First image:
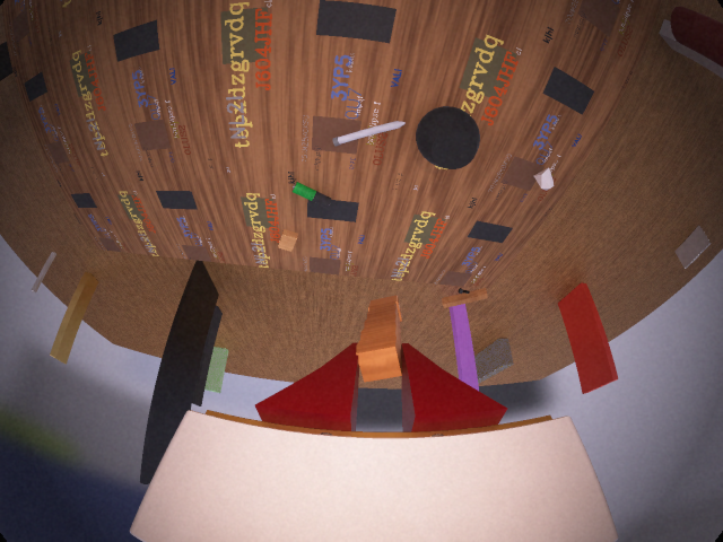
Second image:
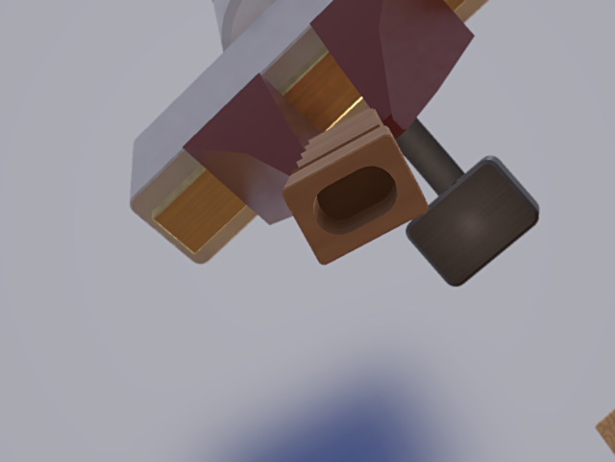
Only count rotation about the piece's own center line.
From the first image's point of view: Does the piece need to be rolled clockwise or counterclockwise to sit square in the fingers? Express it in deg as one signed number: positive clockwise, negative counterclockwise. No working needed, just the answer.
15

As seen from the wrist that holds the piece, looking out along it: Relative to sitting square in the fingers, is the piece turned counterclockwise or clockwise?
counterclockwise
